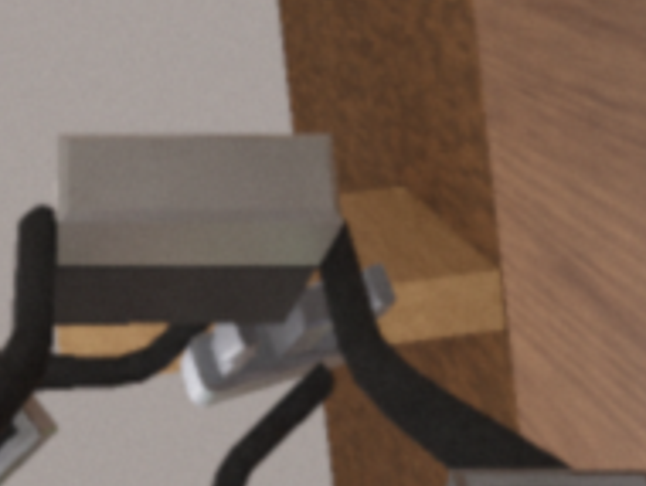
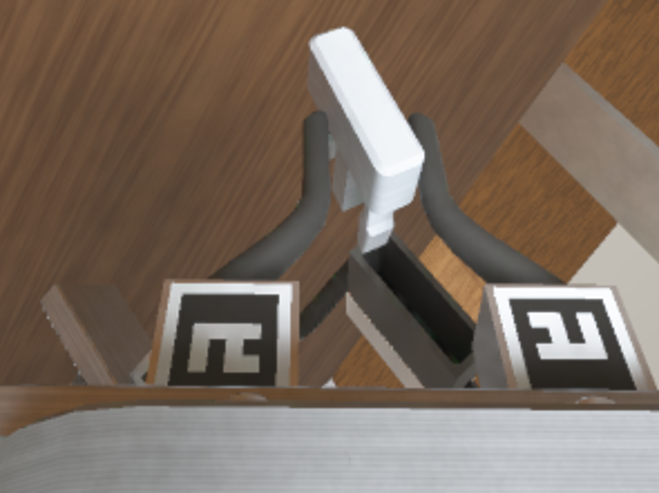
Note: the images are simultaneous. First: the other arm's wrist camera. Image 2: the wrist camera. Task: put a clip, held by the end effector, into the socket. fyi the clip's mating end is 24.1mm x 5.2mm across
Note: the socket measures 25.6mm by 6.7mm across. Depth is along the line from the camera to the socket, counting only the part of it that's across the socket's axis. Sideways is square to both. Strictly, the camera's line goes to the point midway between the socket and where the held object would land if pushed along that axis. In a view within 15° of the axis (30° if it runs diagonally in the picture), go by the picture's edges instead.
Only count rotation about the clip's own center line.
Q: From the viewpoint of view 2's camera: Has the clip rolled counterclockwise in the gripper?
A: yes
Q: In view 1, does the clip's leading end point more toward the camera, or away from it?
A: toward
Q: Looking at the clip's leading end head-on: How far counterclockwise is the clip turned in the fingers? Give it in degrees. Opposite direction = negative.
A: -24
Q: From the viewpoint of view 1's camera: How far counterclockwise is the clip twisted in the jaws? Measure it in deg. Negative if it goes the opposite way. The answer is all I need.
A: -24
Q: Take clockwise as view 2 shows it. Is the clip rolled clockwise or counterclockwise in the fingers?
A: counterclockwise
